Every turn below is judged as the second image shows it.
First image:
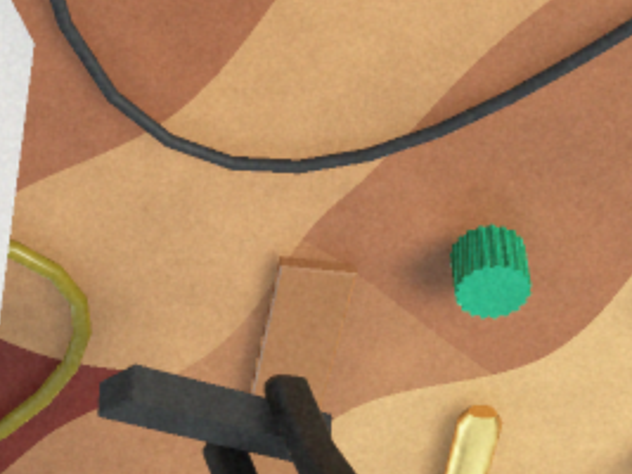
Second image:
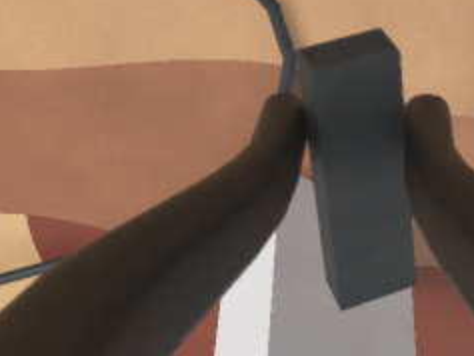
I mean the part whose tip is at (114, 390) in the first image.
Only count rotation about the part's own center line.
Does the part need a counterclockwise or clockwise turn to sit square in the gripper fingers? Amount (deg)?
clockwise, 23°
